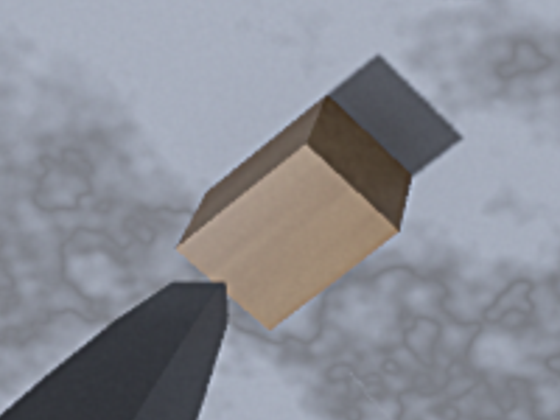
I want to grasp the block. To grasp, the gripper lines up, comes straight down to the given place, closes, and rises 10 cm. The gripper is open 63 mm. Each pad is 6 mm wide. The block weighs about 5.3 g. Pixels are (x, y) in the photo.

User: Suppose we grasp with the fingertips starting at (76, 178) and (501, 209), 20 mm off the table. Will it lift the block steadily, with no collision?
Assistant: No.
